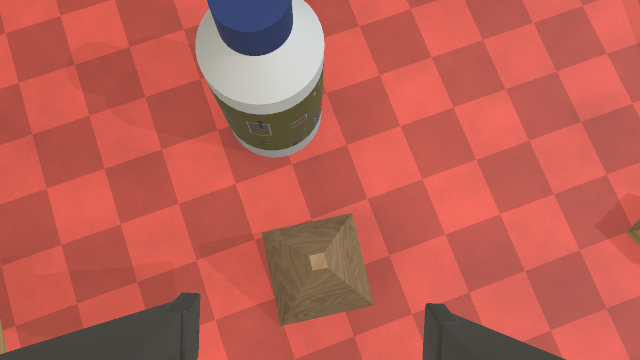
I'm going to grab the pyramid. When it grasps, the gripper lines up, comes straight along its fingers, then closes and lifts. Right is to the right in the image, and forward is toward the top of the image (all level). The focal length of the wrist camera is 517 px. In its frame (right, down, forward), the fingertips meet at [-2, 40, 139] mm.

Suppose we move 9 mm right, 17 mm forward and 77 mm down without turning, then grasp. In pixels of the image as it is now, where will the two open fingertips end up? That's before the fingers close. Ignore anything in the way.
[261, 271] and [404, 277]

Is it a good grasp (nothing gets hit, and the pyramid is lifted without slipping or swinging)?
Yes.

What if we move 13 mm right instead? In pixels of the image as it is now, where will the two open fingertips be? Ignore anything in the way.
[247, 325] and [470, 335]

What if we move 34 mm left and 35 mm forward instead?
[83, 197] and [297, 207]

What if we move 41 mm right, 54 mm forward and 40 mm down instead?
[341, 163] and [505, 171]

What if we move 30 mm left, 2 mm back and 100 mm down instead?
[179, 315] and [311, 320]

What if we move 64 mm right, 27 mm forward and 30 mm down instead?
[412, 234] and [589, 242]

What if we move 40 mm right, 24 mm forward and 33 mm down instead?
[342, 244] and [517, 252]
